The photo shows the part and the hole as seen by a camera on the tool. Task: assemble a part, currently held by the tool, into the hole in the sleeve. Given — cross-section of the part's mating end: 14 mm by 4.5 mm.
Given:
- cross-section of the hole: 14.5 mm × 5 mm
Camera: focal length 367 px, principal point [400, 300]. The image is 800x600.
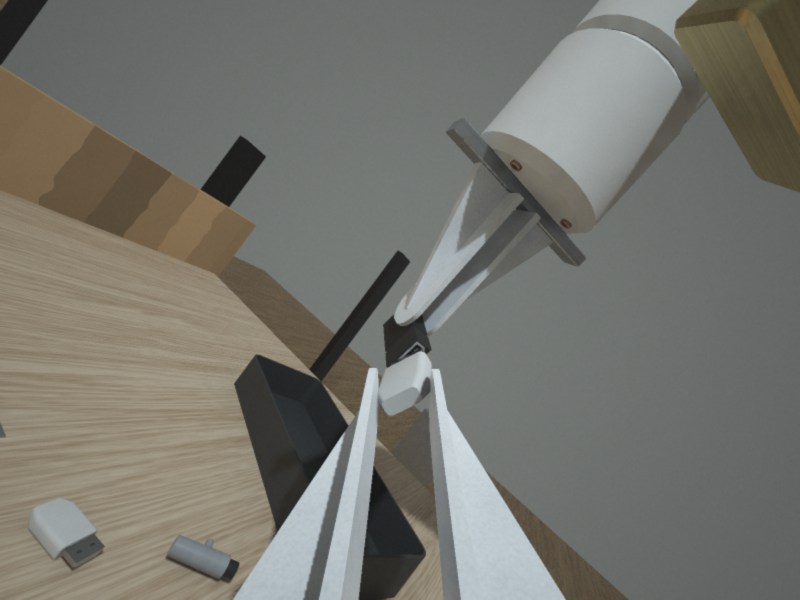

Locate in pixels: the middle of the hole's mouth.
[408, 358]

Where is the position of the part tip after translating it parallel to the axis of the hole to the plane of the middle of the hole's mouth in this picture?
[408, 358]

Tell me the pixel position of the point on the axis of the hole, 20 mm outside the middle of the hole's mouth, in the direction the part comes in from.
[414, 391]

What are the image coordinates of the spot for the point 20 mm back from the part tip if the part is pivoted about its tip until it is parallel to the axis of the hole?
[414, 393]

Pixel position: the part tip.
[409, 360]

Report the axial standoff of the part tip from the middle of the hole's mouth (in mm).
1

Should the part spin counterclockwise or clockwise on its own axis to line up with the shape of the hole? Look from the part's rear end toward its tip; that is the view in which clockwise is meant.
Counterclockwise

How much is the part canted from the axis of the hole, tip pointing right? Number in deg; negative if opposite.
+7

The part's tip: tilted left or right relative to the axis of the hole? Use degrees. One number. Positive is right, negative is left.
+7

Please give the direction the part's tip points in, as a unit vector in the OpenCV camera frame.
[0.09, -0.20, 0.98]

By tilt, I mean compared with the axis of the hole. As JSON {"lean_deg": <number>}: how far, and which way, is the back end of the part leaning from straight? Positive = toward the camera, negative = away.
{"lean_deg": 15}
